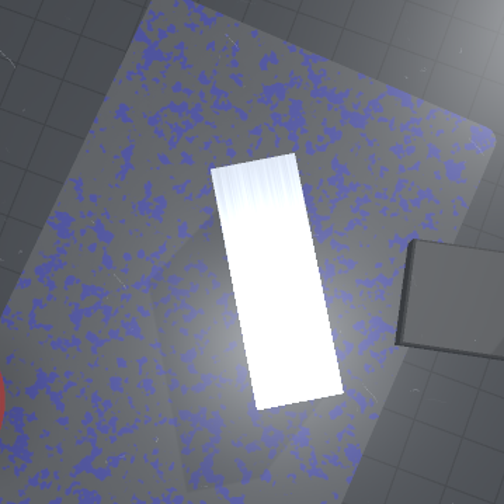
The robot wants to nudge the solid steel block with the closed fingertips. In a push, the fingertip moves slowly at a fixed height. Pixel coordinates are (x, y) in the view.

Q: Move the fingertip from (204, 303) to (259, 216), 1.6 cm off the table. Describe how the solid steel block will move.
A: It slides, and turns clockwise by about 25° (seen from above).
